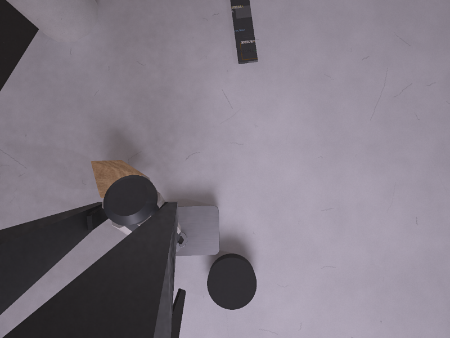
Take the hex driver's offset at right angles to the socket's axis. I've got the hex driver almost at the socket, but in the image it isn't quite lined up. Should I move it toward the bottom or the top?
top
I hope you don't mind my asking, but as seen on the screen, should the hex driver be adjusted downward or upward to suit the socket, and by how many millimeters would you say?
Upward, 4.2 mm
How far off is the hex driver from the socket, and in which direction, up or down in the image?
4.2 mm down
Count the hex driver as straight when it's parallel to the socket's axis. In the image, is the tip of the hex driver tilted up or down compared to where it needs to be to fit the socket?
down
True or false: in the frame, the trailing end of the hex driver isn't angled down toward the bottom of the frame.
True
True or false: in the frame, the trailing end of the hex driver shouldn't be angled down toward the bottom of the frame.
False
